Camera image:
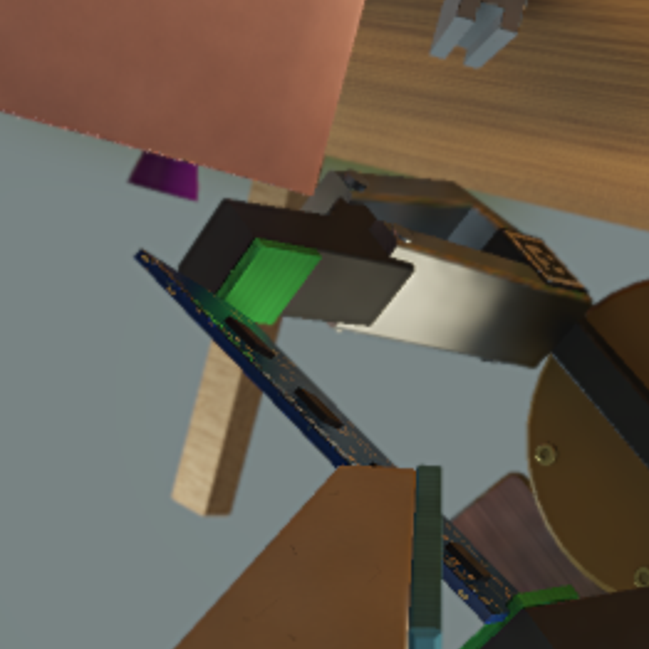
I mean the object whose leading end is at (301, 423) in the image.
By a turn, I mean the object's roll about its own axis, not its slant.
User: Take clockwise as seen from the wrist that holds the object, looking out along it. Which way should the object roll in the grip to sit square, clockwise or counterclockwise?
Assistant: Counterclockwise
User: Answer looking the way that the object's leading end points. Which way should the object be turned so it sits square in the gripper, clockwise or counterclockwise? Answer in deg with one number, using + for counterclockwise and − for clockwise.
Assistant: +7
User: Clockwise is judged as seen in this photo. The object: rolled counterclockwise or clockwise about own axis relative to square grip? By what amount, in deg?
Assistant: Counterclockwise, 7°
